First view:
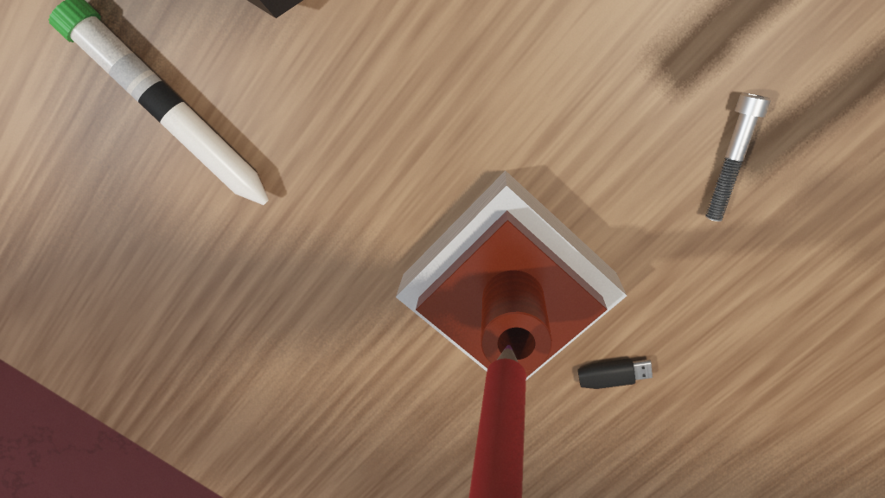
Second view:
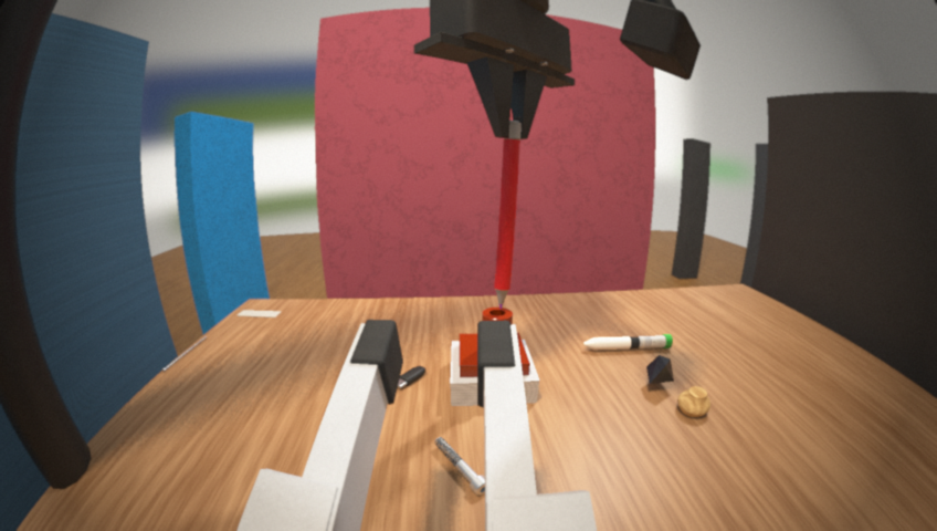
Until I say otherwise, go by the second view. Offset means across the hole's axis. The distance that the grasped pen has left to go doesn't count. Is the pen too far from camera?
Yes
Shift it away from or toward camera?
Toward
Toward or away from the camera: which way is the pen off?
Away from the camera
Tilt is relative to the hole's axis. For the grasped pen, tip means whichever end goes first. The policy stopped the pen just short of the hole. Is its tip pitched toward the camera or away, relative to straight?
Its tip is pitched toward the camera.
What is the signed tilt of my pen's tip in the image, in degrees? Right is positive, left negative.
-3°
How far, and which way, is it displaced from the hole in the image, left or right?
1.9 mm right
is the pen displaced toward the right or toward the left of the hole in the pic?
toward the right
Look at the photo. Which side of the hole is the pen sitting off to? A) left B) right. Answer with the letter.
B
